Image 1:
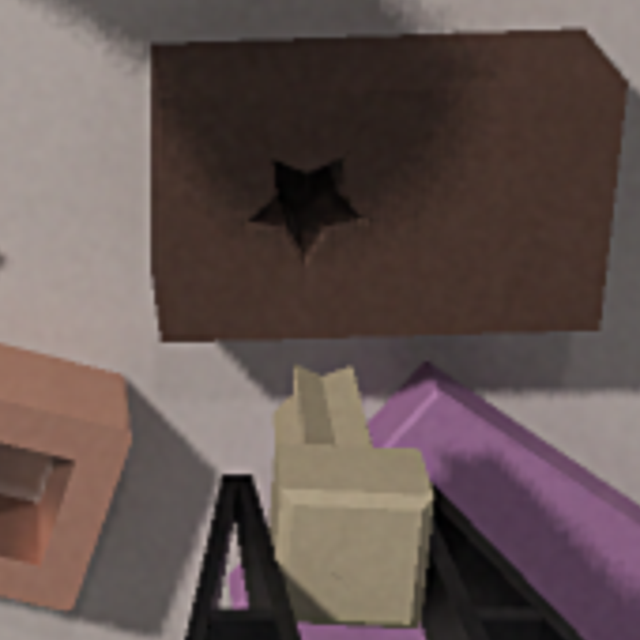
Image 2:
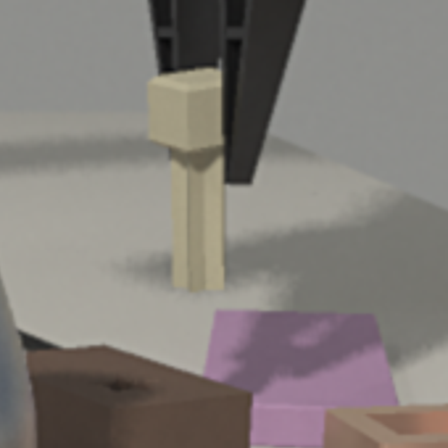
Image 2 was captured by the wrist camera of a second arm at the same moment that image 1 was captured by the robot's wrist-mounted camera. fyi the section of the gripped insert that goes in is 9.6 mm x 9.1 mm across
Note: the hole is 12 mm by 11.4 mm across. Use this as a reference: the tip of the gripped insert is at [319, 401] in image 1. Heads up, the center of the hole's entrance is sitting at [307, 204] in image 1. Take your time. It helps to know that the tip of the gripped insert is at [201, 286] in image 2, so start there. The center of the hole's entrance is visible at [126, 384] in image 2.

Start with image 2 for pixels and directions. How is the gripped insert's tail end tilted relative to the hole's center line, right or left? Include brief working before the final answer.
Tip at [201, 286]
30 mm back along its center line: [199, 118]
If it were straight, that would be at [209, 115]
The difference has a component of 9.7 px left
At about 5.83 px/mm, that's 9.7 / 5.83 = 1.7 mm
Its tail end leans asin(1.7 / 30) = 3° that way, so its tip points right
Answer: Left
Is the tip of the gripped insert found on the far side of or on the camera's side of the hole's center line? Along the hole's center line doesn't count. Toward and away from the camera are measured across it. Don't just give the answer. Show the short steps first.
Image 2: tip at [201, 286], hole at [126, 384]
Image 1: tip at [319, 401], hole at [307, 204]
Let g be the gap along the axis, d the offset away from image 2's camera, and s the offset to the right in image 2
s ≈ 12.5 mm
In image 2 it looks 17.9 mm out along the axis: 0.98 g + 0.21 d = 17.9
In image 1 it looks 19.6 mm out along the axis: 0.4 g + 0.73 d + 0.55 s = 19.6
Solving: g = 16.5 mm, d = 8.4 mm
Answer: Far side
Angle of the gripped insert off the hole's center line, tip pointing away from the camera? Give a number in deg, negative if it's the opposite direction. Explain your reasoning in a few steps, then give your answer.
If it were straight, the gripped insert would be seen about 81° from end-on
It's seen about 74° from end-on
Its tail end leans 81 - 74 = 7° towards the camera, so its tip points away from the camera
Answer: 7
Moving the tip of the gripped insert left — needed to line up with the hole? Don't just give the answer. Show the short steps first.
Tip at [201, 286], hole at [126, 384]
Gap along the axis ≈ 16.5 mm
Pushed straight in, it lands at [197, 376]
Its miss has a component of 70.1 px right
Scale that way ≈ 5.62 px/mm
Offset = 70.1 / 5.62 = 12.5 mm
Answer: Yes
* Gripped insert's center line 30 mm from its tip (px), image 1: [344, 528]
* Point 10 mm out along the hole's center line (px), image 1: [319, 242]
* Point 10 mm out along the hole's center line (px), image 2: [128, 328]
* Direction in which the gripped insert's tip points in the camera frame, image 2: [0.08, 0.93, 0.37]
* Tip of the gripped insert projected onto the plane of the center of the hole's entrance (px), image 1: [300, 330]
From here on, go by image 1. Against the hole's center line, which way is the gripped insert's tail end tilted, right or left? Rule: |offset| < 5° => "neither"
neither
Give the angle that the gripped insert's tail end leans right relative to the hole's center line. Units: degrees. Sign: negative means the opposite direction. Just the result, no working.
-1
